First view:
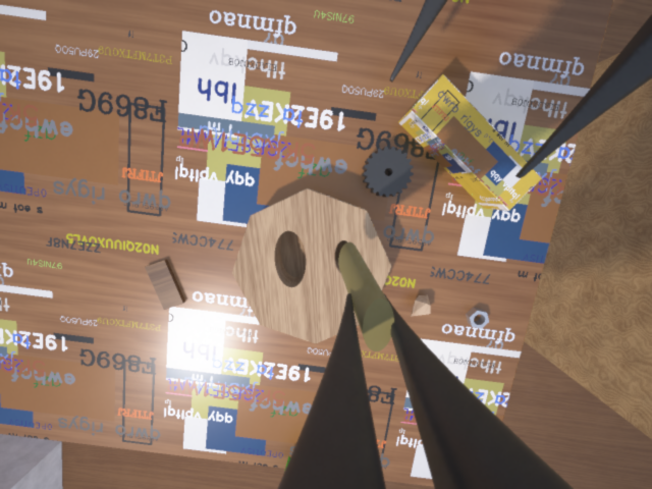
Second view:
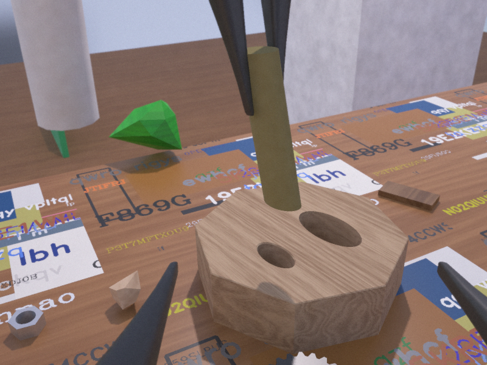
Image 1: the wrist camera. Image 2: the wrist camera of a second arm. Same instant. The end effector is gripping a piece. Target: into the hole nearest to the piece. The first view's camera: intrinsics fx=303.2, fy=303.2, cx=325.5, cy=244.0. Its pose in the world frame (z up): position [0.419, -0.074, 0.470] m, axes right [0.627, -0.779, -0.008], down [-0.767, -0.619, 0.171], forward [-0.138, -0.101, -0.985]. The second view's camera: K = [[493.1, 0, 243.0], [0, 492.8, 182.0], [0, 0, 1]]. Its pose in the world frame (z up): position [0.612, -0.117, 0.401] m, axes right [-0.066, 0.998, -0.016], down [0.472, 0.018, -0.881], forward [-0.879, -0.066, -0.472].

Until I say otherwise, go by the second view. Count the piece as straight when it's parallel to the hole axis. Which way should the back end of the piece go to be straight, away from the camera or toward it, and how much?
Toward the camera, 3 degrees.

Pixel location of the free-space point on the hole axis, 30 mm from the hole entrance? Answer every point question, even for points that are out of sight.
(276, 208)

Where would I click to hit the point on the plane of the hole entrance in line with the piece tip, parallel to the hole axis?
(280, 260)

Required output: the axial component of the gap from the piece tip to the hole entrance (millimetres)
37

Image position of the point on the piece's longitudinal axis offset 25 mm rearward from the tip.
(275, 157)

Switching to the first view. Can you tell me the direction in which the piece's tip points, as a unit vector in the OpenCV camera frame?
[-0.09, -0.31, 0.95]

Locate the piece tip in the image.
(348, 260)

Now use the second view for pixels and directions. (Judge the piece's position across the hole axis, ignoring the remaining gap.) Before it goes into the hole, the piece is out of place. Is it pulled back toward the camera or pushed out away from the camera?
Pulled back

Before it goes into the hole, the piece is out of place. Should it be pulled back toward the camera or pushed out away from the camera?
Pushed out

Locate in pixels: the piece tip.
(282, 202)

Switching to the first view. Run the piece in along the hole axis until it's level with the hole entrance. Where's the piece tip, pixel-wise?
(345, 250)

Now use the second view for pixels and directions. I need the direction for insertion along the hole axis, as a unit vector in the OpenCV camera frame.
[0.02, 0.88, 0.47]

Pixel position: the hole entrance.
(275, 254)

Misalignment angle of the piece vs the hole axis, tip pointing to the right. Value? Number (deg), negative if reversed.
9

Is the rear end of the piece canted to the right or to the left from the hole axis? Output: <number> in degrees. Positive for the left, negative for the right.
9

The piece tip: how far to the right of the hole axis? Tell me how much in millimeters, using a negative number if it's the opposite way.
3

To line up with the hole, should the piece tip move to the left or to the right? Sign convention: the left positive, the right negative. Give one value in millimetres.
3

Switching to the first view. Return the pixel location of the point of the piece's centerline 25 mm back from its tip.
(355, 275)

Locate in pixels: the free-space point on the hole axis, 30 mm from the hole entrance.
(346, 266)

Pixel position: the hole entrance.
(344, 257)

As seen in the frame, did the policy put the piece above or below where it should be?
Above

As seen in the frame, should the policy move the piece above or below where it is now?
Below
